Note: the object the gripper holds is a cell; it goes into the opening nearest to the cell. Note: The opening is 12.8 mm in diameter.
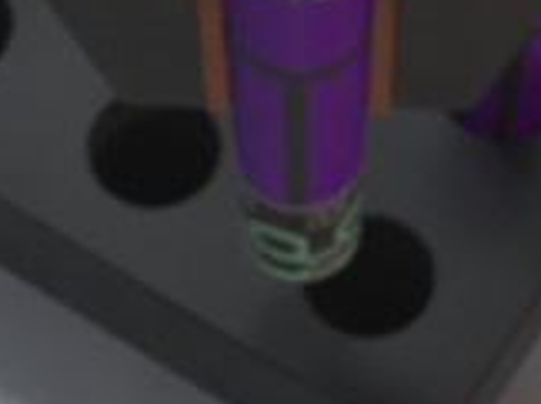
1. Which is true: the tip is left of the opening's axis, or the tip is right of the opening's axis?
left

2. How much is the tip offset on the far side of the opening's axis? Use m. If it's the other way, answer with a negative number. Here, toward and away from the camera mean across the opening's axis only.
-0.0011

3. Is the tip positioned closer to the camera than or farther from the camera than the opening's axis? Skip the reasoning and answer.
closer

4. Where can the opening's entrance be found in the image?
(368, 275)

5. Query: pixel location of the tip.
(300, 228)

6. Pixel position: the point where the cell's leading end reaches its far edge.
(302, 177)

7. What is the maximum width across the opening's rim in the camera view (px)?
133 px

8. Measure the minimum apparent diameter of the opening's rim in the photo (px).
121 px

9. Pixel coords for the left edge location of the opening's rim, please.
(302, 272)

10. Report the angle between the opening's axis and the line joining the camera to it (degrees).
25°

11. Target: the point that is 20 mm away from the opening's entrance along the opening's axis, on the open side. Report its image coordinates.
(376, 175)

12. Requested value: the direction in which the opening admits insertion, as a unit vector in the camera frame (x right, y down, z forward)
[-0.03, 0.25, 0.97]

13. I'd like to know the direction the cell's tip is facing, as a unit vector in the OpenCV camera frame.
[-0.03, 0.25, 0.97]

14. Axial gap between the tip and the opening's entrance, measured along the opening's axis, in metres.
0.0115 m

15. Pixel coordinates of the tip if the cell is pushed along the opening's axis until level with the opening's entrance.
(300, 282)

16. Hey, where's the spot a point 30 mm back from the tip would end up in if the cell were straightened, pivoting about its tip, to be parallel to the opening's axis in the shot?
(298, 45)
